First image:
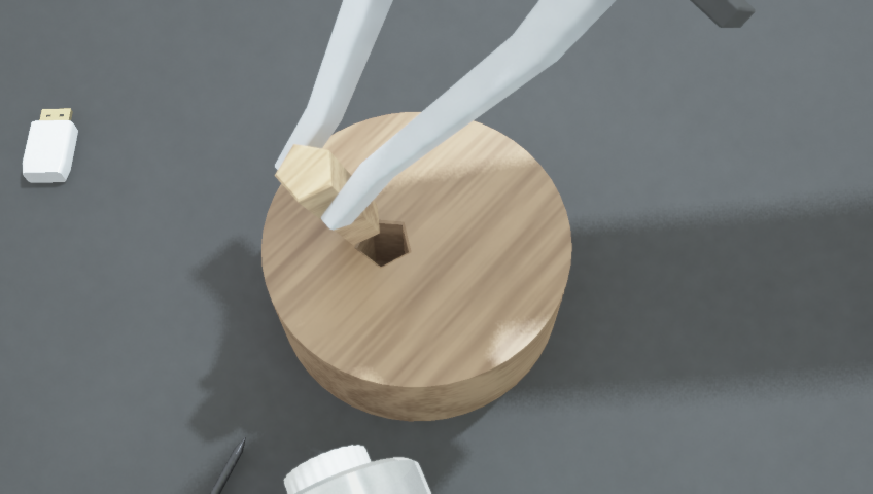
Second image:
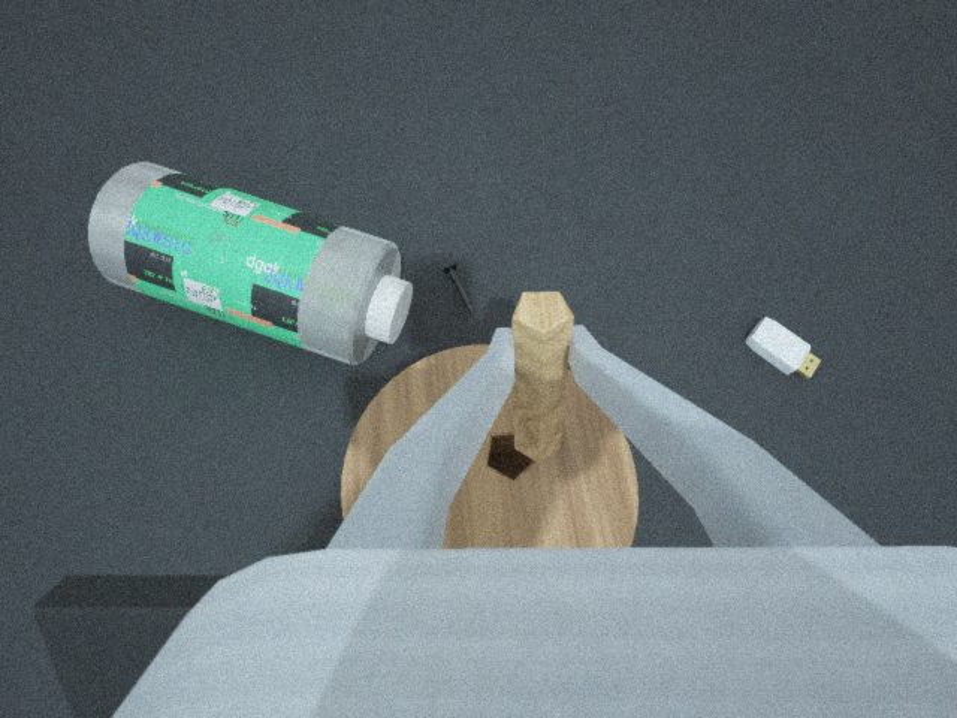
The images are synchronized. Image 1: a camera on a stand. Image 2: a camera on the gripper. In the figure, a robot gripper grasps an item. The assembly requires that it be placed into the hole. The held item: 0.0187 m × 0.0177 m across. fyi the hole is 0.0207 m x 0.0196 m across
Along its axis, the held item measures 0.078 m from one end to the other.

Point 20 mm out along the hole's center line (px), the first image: (380, 217)
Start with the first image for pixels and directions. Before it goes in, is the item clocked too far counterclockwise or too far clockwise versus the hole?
clockwise
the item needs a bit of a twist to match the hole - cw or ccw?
ccw
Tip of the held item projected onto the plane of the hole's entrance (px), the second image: (533, 446)
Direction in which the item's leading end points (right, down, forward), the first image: [0.13, 0.16, 0.98]
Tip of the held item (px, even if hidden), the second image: (536, 442)
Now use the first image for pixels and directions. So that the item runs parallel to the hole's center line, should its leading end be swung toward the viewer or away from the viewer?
Toward
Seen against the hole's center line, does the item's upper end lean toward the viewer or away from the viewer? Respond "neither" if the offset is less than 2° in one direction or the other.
Toward
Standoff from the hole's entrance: 7.1 mm
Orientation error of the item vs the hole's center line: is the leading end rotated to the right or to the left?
Right
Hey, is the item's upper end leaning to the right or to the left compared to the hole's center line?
Left
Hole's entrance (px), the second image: (510, 454)
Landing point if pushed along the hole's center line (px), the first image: (360, 230)
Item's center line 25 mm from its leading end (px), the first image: (344, 208)
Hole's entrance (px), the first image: (383, 241)
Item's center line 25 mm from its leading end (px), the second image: (538, 408)
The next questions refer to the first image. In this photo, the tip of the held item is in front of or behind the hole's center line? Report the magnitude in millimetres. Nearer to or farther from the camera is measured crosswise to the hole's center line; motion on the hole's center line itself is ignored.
6.8 mm behind
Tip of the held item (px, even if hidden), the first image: (359, 221)
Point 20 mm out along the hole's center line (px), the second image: (517, 442)
